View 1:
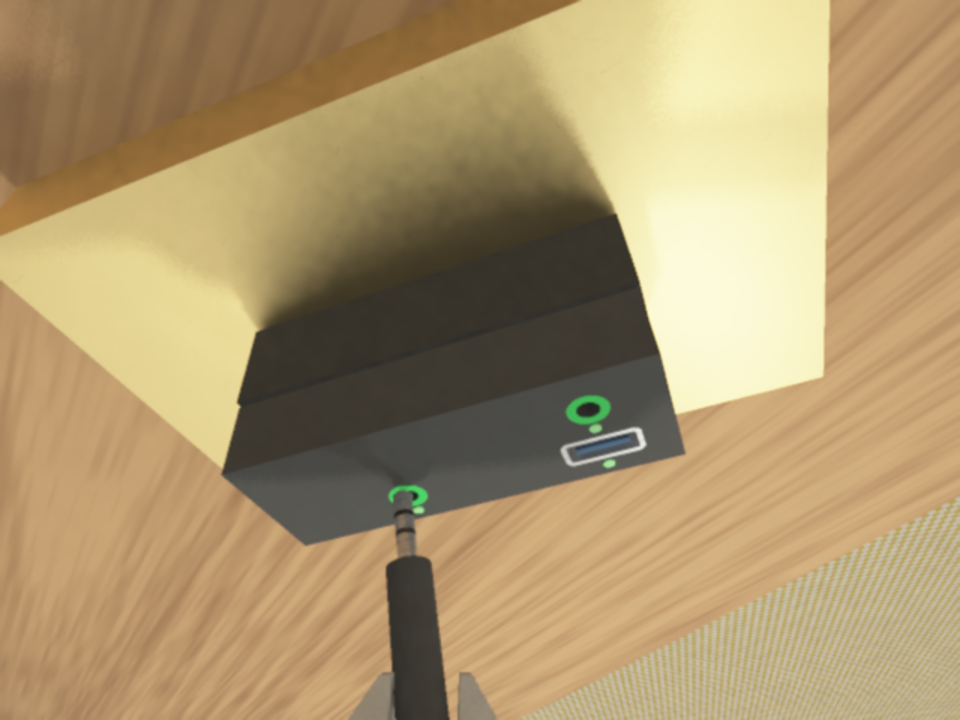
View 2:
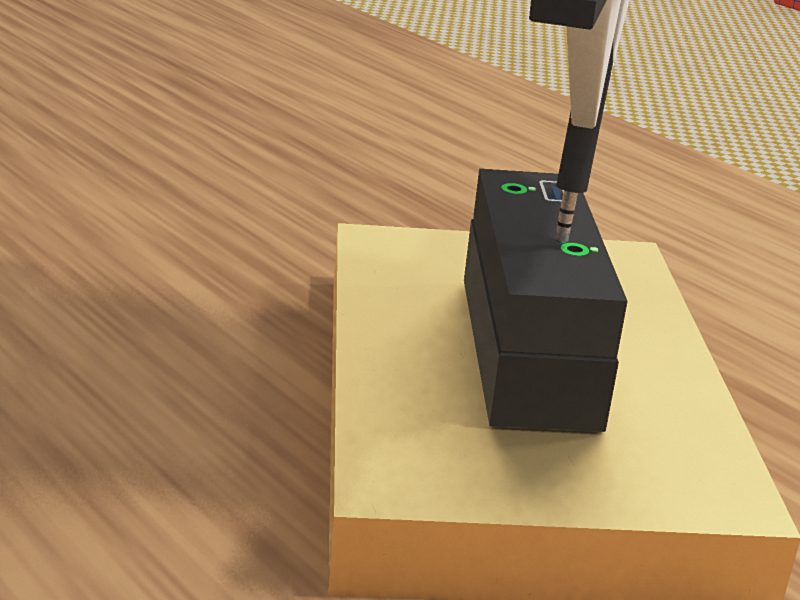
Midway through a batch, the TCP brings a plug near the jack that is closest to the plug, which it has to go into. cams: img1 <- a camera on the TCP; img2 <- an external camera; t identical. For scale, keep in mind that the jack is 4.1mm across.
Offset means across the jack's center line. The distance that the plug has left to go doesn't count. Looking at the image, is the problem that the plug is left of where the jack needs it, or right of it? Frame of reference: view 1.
It's left of it.
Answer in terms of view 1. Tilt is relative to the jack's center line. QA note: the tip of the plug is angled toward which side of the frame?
Left
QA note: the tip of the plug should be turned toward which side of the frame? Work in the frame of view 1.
Right
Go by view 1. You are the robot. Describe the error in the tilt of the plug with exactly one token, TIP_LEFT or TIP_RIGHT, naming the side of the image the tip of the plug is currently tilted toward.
TIP_LEFT
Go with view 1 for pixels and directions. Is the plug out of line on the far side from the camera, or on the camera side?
On the camera side, 3.6 mm.
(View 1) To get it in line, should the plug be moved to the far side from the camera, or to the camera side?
To the far side from the camera, 3.6 mm.
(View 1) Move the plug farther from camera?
Yes
